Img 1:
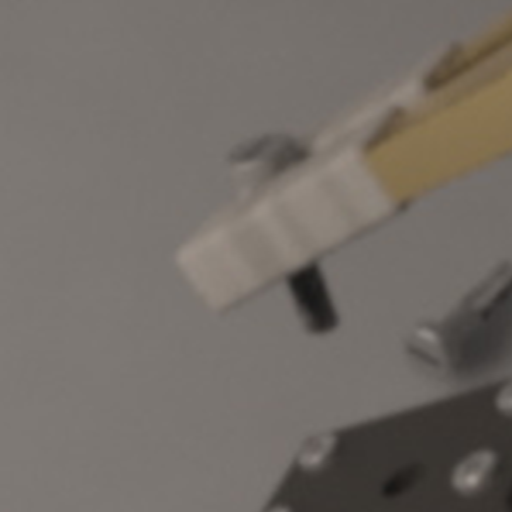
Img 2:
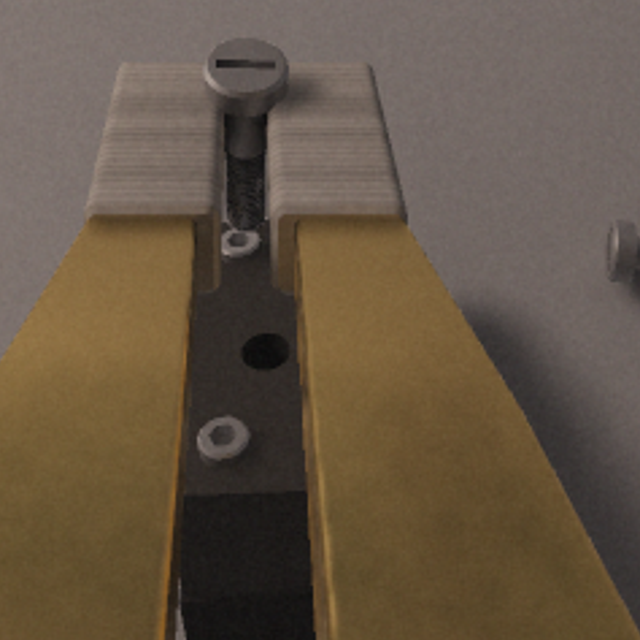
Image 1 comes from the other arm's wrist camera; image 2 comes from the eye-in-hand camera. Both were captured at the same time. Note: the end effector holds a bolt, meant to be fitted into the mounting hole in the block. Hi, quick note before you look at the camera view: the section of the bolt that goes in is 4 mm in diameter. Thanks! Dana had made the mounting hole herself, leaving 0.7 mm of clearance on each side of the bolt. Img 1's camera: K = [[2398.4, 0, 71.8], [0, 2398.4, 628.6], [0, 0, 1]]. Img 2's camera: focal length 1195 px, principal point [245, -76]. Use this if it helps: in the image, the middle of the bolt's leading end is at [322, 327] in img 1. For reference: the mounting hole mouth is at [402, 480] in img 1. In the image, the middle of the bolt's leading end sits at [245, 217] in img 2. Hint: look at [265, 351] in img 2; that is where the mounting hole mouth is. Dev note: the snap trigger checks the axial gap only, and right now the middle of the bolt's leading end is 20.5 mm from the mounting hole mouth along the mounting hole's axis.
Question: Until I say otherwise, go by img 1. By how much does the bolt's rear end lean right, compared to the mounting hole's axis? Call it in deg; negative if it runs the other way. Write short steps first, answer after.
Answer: Tip at [322, 327]
20 mm back along its center line: [259, 156]
If it were straight, that would be at [215, 178]
The difference has a component of 48.6 px right
At about 9.98 px/mm, that's 48.6 / 9.98 = 4.9 mm
Its rear end leans asin(4.9 / 20) = 14° that way, so its tip points left
Answer: 14

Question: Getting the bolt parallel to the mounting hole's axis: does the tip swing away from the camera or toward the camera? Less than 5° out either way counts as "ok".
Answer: ok

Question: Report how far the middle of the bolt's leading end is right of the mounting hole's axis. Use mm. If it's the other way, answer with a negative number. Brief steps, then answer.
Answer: Tip at [322, 327], mounting hole at [402, 480]
Gap along the axis ≈ 20.5 mm
Pushed straight in, it lands at [426, 472]
Its miss has a component of 23.8 px right
Scale that way ≈ 9.3 px/mm
Offset = 23.8 / 9.3 = 2.6 mm
Answer: 2.6

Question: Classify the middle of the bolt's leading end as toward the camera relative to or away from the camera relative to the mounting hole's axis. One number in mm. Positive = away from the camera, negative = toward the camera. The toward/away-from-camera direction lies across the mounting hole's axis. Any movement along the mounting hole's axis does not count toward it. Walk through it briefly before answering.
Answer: Img 1: tip at [322, 327], mounting hole at [402, 480]
Img 2: tip at [245, 217], mounting hole at [265, 351]
Let g be the gap along the axis, d the offset away from img 1's camera, and s the offset to the right in img 1
s ≈ 2.6 mm
In img 1 it looks 17.9 mm out along the axis: 0.91 g + 0.41 d = 17.9
In img 2 it looks -0.2 mm across the axis (right is positive): 0.82 d + 0.57 s = -0.2
Solving: g = 20.6 mm, d = -2.1 mm
Answer: -2.1
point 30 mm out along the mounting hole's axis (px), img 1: [249, 268]
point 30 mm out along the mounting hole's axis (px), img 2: [234, 118]
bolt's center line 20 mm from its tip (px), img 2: [245, 71]
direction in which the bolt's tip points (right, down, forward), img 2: [0.00, 0.79, 0.61]
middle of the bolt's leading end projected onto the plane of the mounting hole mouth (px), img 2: [267, 374]

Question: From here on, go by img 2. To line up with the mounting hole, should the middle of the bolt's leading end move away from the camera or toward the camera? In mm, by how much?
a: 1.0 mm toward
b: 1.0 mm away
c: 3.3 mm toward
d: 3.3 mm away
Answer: d

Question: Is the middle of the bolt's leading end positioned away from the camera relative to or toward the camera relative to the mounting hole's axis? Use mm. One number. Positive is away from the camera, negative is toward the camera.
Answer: -3.3
